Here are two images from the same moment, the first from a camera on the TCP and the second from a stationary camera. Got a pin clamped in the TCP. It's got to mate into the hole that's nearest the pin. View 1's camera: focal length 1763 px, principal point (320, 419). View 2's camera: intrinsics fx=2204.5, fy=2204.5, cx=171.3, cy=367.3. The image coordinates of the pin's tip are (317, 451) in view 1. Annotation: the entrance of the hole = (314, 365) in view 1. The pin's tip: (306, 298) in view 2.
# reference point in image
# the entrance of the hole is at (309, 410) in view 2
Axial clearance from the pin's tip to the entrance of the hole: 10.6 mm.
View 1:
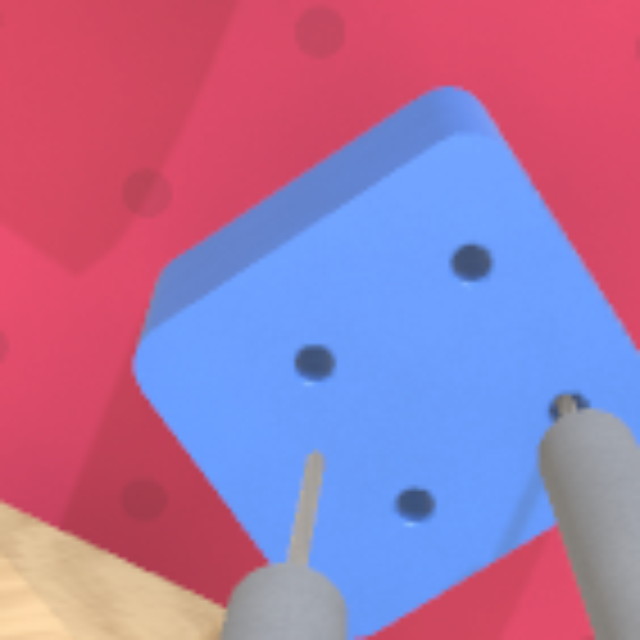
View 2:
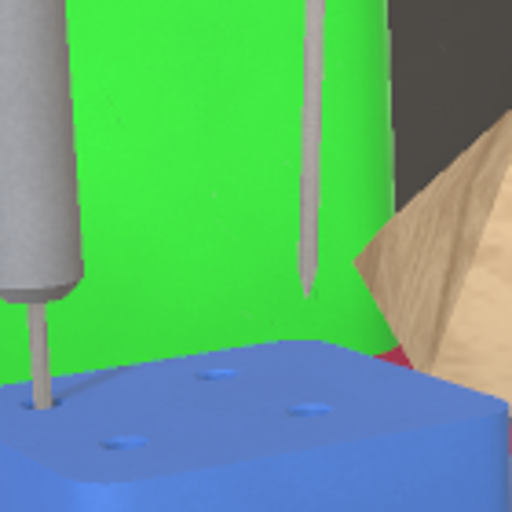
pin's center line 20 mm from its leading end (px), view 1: (304, 524)
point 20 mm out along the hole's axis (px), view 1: (315, 426)
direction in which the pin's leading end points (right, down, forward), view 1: [0.06, -0.35, 0.94]
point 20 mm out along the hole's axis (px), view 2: (300, 219)
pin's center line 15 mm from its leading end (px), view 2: (310, 157)
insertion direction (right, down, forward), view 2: [0.06, 0.97, 0.22]
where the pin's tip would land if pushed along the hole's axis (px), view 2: (311, 395)
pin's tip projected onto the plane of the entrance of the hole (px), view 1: (316, 417)
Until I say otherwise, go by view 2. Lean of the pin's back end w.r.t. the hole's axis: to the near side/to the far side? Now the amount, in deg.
0°
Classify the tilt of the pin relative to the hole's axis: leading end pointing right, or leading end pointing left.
left
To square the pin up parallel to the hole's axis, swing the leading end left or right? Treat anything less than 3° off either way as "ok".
right
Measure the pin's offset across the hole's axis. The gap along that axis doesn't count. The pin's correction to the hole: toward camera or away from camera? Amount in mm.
Toward camera, 6.4 mm.
